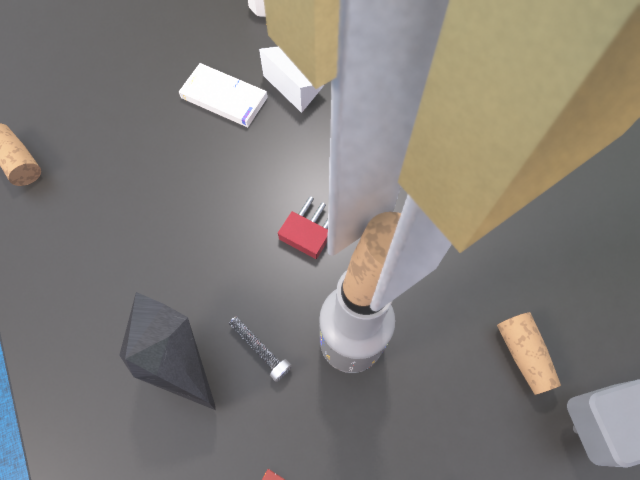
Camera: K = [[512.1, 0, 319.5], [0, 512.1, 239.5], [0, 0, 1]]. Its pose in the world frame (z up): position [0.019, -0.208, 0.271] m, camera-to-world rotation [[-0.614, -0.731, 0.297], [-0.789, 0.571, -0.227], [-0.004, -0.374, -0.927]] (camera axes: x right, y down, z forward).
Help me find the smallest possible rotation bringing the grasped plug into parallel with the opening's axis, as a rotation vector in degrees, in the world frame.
[-11, 3, 0]

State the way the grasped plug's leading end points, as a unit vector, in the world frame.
[0.05, 0.19, -0.98]

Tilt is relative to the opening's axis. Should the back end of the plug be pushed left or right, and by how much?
Left, 9°

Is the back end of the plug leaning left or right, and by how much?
Right, 9°

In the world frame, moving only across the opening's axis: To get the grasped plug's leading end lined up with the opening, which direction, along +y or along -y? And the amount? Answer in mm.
2.4 mm -y

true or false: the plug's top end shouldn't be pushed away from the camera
true

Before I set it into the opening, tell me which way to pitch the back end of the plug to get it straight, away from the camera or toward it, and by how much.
Toward the camera by 7°

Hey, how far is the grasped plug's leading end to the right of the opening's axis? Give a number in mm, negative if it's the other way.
-1.5

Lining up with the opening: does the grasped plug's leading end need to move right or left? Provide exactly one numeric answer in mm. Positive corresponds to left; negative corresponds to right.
-1.5

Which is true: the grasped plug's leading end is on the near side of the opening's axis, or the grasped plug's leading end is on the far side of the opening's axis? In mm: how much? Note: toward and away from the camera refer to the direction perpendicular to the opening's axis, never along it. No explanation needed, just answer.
1.9 mm to the near side

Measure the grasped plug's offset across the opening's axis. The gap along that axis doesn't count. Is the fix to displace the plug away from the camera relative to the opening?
Yes
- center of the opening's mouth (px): [365, 291]
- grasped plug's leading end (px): [361, 287]
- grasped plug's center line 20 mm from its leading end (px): [378, 264]
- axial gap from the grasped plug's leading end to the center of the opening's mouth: 8.9 mm
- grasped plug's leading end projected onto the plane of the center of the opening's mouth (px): [359, 294]
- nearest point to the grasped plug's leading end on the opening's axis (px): [367, 283]
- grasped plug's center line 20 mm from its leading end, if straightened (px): [366, 268]
